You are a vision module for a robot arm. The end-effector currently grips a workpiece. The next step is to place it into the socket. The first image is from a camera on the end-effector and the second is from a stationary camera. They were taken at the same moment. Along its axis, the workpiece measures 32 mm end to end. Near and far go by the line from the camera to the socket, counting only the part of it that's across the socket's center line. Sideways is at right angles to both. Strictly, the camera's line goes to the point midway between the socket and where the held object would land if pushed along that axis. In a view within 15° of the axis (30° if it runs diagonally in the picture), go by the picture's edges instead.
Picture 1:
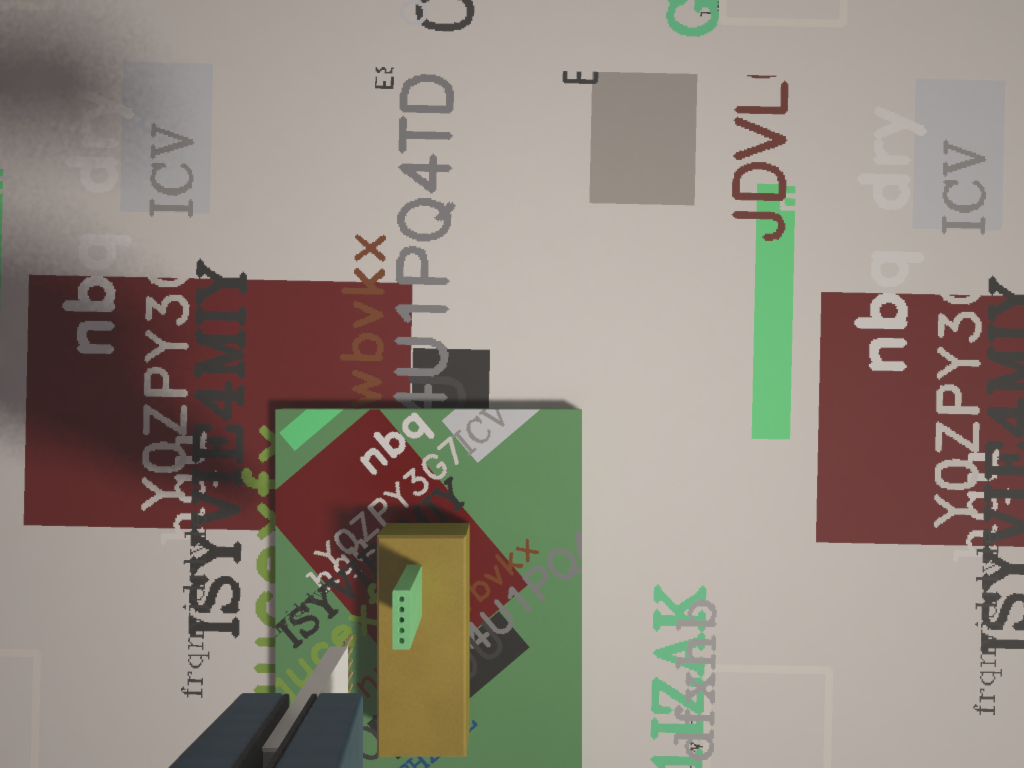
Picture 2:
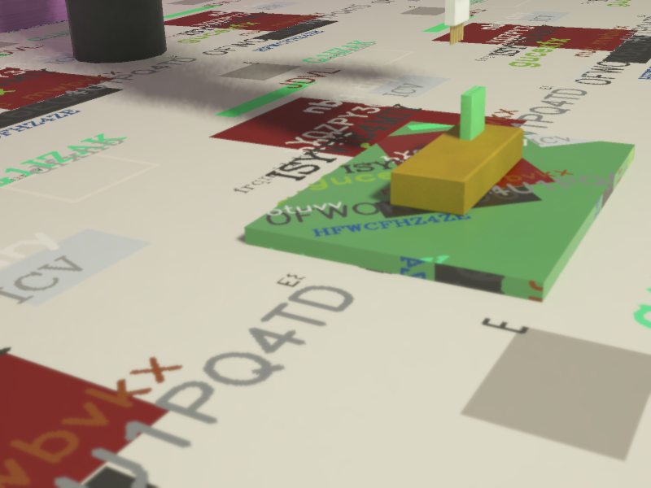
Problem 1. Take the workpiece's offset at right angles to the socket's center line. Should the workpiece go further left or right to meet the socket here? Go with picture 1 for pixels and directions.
right

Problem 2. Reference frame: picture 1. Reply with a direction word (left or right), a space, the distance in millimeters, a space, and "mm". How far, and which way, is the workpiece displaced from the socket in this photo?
left 6 mm

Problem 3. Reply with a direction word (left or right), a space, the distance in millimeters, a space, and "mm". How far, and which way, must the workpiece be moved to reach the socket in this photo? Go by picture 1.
right 6 mm

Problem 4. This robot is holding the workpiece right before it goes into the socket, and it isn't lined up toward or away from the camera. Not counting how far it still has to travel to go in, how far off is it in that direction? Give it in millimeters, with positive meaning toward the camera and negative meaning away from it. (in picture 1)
-3 mm

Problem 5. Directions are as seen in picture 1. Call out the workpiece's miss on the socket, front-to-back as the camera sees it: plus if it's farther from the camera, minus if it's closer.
+3 mm

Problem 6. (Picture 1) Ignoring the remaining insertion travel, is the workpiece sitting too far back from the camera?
Yes.
